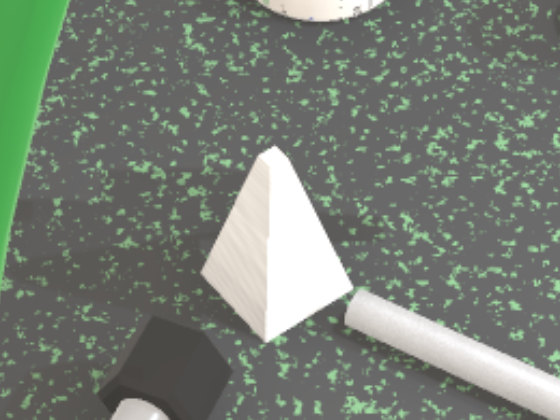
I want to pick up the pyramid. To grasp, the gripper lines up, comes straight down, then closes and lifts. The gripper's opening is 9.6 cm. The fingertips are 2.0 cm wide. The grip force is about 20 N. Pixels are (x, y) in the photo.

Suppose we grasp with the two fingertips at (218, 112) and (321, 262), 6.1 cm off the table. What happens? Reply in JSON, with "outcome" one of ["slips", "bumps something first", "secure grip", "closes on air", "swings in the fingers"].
{"outcome": "secure grip"}
